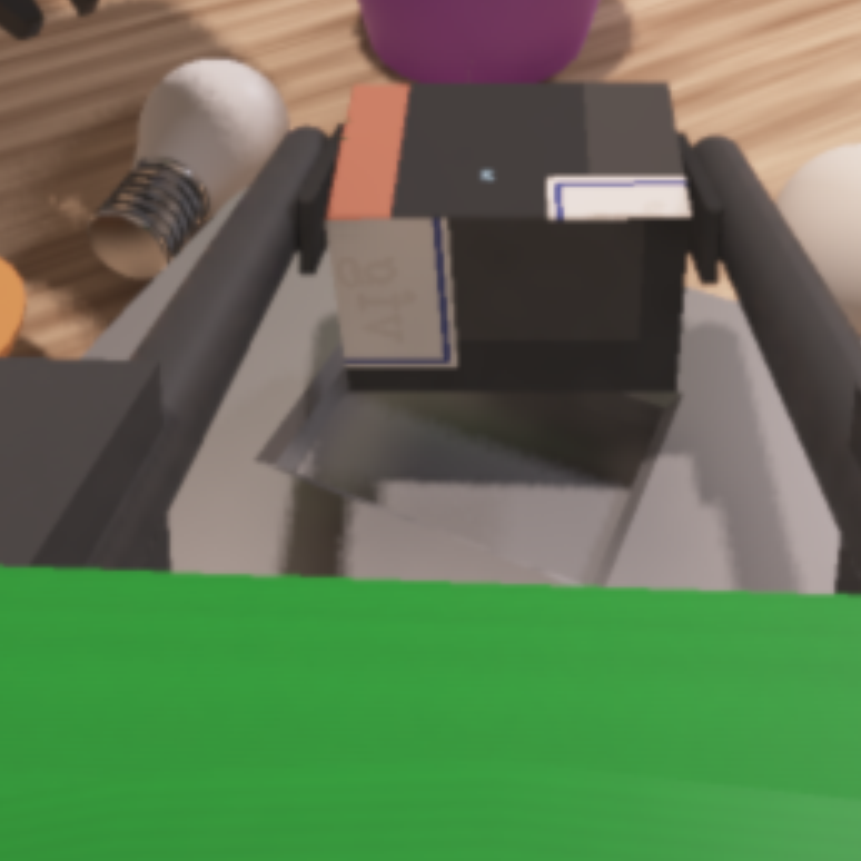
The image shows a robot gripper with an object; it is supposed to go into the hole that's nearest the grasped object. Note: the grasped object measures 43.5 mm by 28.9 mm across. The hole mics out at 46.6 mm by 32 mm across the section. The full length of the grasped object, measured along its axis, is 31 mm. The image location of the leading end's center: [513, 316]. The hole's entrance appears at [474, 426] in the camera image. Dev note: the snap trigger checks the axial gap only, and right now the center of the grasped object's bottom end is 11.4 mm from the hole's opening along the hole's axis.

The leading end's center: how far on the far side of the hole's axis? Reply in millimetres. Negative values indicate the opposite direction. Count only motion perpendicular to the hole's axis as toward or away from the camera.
10

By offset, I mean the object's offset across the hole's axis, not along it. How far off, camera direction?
10 mm too far from the camera.

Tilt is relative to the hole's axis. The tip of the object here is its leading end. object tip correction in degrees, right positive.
-2

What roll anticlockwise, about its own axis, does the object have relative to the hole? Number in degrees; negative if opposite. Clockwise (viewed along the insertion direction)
22

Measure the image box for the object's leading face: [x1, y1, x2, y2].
[349, 248, 676, 393]

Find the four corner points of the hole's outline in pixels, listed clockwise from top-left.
[381, 304], [666, 398], [591, 578], [273, 454]

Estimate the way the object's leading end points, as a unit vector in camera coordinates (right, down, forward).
[0.04, 0.81, 0.58]

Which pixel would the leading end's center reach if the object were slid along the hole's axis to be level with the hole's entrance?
[511, 371]

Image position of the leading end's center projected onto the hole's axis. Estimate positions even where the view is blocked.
[474, 370]

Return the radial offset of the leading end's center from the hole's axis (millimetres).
12
